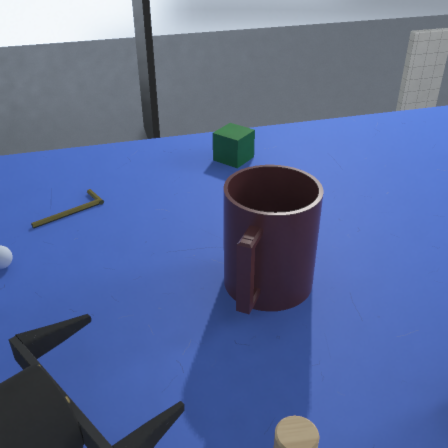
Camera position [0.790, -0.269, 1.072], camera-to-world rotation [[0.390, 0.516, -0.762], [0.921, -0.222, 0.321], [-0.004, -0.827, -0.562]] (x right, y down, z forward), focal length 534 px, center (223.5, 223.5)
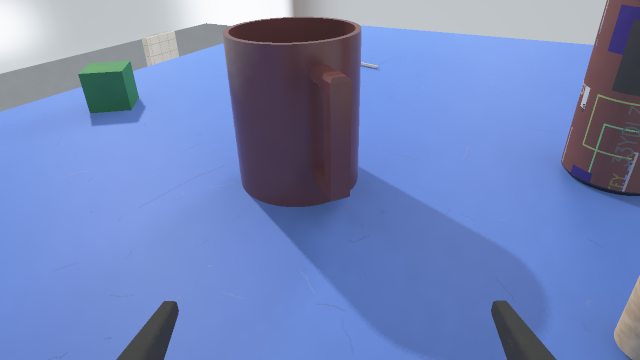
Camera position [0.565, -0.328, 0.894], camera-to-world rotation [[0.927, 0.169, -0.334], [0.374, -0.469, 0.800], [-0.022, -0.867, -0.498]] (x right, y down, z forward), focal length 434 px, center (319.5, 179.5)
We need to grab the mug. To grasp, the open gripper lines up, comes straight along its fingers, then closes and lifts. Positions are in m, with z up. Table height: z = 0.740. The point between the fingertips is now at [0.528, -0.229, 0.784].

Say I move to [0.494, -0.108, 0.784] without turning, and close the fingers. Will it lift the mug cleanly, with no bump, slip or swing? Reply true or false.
true

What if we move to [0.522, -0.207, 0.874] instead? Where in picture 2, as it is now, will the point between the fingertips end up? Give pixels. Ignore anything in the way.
[338, 14]

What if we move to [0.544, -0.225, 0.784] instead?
[384, 311]
